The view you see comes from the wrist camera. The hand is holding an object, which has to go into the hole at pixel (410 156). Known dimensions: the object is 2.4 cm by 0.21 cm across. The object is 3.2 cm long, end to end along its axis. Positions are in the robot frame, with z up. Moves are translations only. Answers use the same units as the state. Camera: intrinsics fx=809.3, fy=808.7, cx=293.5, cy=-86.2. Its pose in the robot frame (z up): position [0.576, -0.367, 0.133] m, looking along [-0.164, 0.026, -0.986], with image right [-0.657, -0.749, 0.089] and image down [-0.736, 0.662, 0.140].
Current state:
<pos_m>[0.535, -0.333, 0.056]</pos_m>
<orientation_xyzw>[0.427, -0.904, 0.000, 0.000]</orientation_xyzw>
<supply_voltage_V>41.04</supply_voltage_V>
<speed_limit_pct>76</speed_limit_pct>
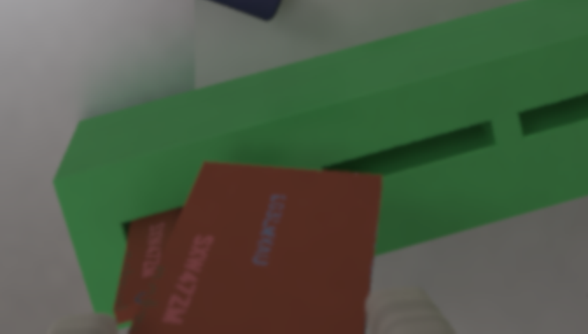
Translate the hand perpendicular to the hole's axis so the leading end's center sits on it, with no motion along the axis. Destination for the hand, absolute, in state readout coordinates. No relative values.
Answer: [0.521, -0.345, 0.056]
